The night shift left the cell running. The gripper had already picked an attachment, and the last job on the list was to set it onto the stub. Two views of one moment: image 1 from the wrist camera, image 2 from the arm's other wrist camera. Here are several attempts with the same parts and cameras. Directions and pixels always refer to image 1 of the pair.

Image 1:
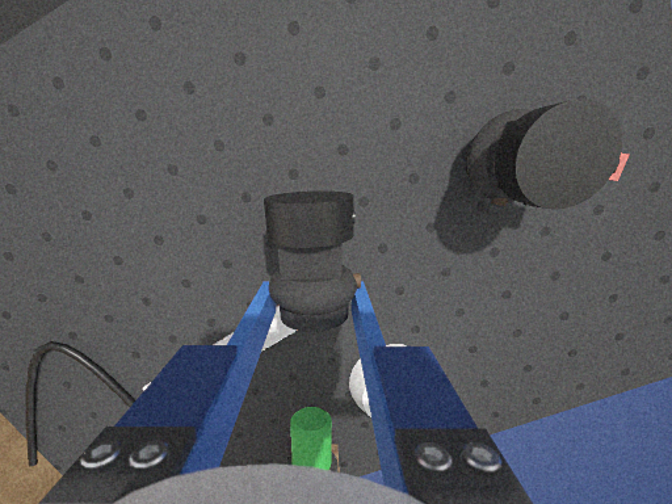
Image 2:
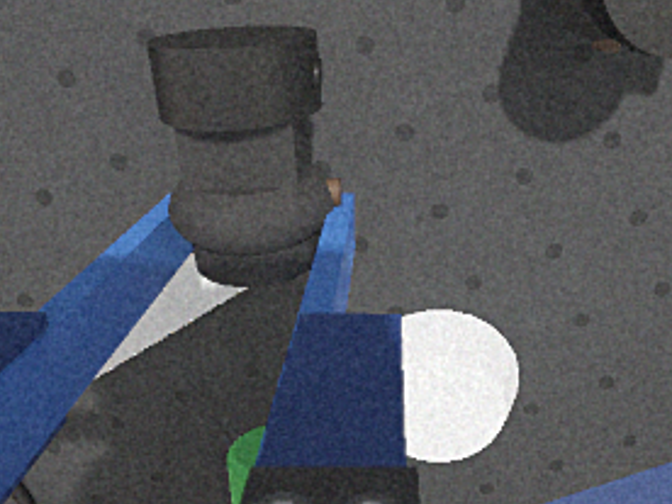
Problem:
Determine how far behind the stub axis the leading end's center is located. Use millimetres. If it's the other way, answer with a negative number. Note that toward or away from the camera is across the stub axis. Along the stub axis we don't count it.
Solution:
+3
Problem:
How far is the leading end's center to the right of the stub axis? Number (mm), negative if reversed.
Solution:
+2
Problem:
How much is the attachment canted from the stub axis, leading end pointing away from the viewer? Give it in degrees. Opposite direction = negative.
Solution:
+1.7

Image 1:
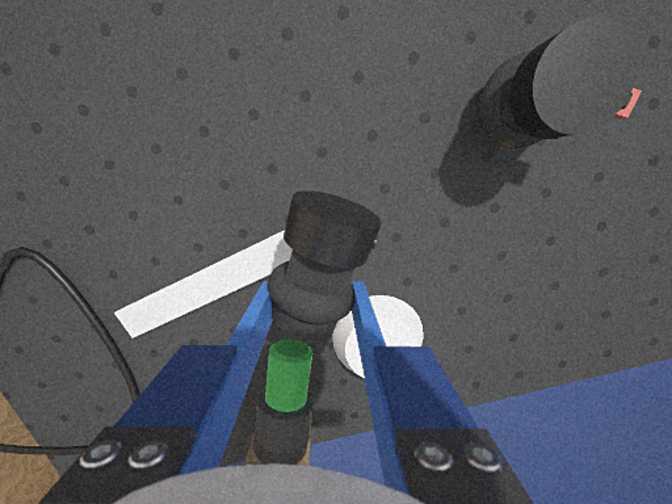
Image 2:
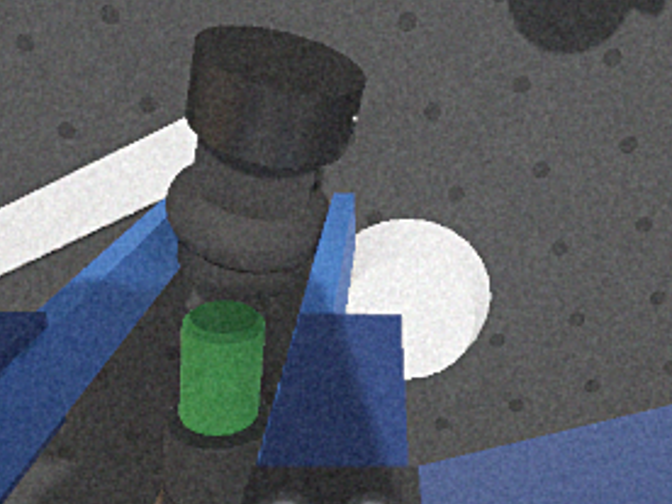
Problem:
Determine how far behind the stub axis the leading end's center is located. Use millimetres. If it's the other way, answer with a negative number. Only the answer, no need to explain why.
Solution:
-3
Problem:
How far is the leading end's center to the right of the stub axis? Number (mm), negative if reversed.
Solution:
+4
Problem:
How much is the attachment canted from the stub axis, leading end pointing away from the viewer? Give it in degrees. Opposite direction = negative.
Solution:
+12.3

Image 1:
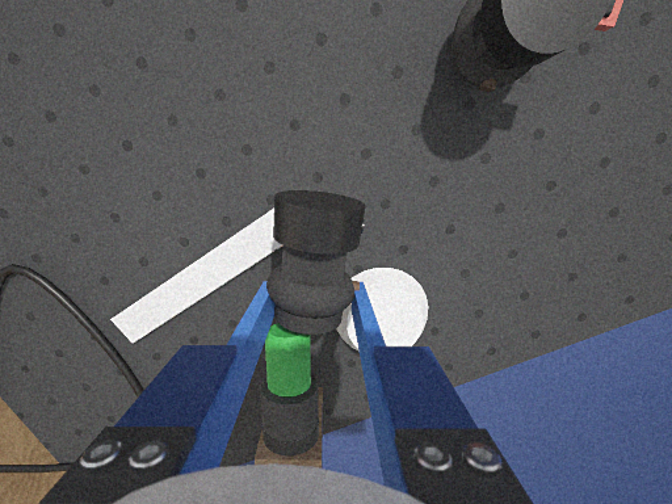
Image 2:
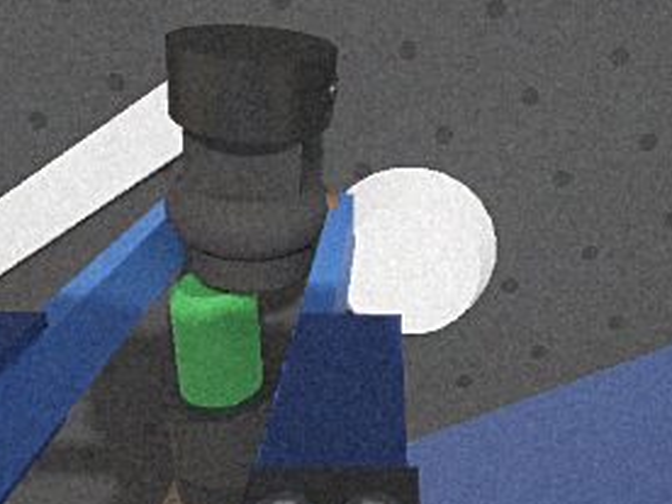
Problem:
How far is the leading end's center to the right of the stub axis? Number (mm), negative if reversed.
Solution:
+10
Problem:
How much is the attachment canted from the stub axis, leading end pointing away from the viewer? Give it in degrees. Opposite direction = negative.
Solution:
+7.7

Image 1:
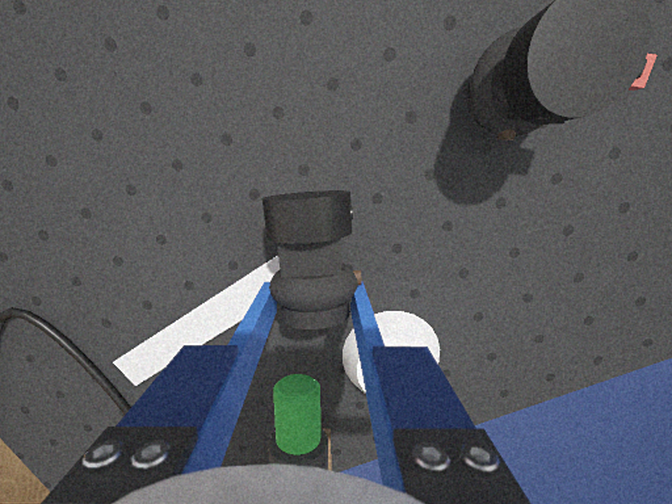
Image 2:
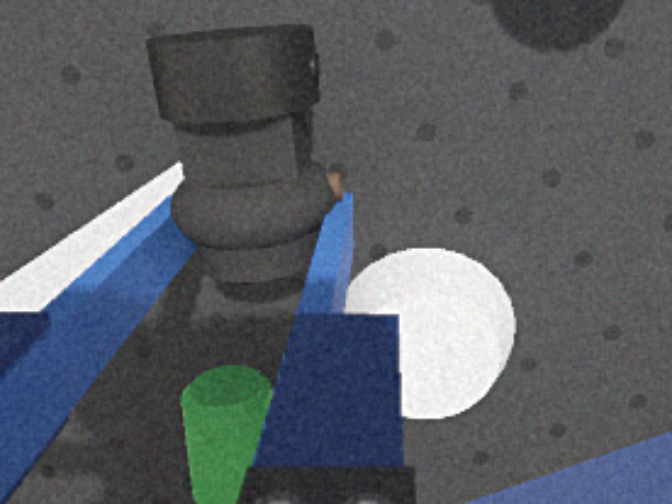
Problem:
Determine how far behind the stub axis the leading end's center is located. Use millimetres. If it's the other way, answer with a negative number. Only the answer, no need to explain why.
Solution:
+12
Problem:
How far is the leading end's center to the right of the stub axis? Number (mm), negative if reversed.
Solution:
+10
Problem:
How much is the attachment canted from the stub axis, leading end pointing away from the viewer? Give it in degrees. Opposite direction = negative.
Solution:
+1.3

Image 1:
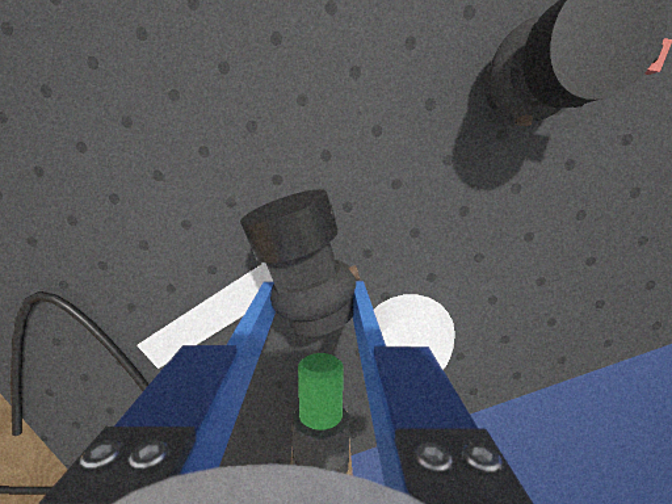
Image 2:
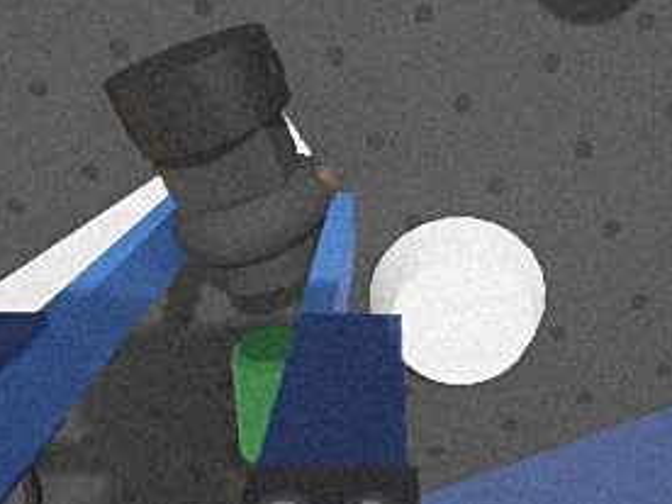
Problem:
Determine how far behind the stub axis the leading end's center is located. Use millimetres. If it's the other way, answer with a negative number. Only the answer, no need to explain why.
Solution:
+5
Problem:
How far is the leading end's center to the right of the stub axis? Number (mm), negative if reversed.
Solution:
+1
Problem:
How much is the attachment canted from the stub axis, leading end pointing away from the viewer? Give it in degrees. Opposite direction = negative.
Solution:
+8.8
